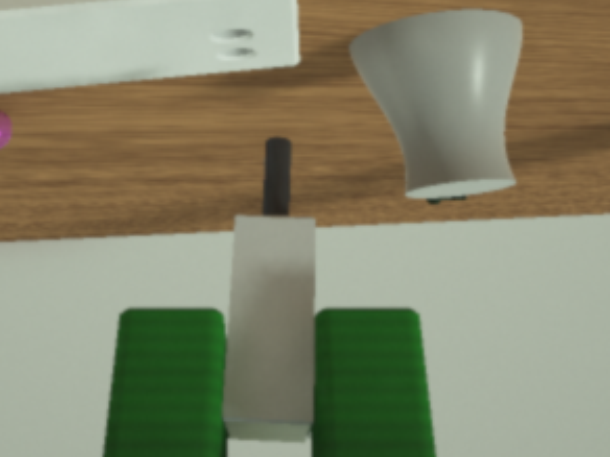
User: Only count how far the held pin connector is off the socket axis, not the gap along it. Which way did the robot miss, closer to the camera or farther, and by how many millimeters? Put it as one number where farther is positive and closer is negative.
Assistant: +4.2 mm

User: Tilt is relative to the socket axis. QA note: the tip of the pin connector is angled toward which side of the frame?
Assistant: Right

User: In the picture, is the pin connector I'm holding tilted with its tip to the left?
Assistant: No

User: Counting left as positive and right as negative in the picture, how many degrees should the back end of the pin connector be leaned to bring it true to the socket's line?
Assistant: -7°

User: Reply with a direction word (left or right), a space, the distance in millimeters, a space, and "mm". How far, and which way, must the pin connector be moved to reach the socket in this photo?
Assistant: left 4.5 mm

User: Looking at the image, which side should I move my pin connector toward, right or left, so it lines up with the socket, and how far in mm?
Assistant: Left, 4.5 mm

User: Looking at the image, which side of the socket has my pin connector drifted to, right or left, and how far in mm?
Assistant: Right, 4.5 mm

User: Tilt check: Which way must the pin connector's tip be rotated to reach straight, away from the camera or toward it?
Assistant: The tip must be rotated 12° toward the camera.

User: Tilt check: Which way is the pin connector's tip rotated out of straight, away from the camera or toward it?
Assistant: The tip is rotated 12° away from the camera.
